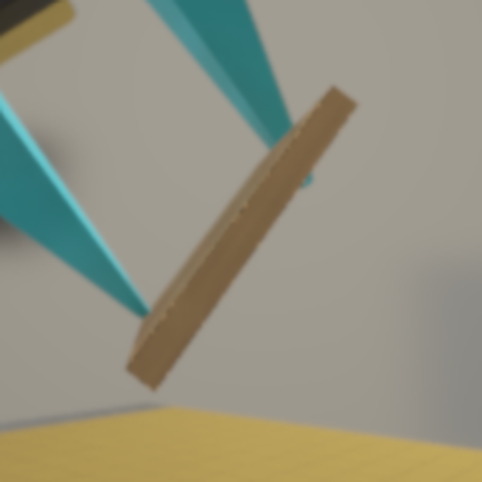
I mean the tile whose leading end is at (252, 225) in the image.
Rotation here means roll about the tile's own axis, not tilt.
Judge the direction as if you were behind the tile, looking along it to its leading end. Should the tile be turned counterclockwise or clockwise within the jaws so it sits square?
counterclockwise
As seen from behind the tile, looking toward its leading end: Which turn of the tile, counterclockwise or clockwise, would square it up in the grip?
counterclockwise
